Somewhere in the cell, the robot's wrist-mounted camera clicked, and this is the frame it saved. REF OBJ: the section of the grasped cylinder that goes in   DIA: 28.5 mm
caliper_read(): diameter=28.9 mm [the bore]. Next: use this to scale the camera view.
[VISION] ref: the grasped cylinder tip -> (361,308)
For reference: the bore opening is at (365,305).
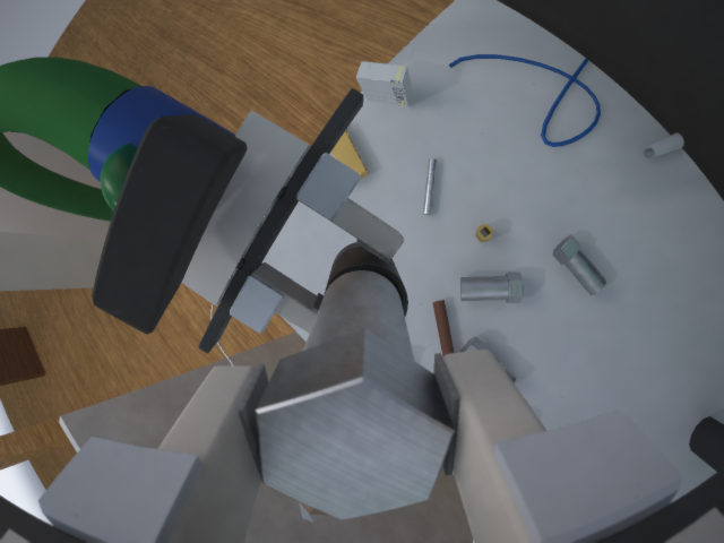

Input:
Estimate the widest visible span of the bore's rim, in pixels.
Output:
76 px
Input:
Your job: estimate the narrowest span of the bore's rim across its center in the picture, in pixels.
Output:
70 px
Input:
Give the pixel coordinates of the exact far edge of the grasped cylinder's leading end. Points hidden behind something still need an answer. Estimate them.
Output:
(363,344)
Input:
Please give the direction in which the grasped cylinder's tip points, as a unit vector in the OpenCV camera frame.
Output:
[0.03, -0.26, 0.96]
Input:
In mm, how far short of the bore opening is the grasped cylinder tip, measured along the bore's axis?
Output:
7 mm
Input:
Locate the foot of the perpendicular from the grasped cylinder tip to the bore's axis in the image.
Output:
(366,312)
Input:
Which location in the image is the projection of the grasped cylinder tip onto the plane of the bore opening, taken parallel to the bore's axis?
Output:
(361,301)
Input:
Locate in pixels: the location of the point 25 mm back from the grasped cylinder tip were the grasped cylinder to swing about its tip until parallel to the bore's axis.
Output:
(362,339)
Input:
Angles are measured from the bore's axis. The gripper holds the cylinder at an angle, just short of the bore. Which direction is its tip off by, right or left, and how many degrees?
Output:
Right, 2 degrees
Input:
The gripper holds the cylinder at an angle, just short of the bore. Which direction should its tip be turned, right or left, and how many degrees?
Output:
Left, 2 degrees
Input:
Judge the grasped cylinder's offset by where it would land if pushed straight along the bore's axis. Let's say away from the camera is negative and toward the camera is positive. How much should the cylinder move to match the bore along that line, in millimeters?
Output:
-1 mm
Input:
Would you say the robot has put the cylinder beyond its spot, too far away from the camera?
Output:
No
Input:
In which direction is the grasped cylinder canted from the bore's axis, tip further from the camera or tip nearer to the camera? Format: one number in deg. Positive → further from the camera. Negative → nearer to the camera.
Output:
0
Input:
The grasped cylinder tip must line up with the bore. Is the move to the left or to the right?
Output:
right
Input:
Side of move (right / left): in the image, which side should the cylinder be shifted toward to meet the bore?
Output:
Right
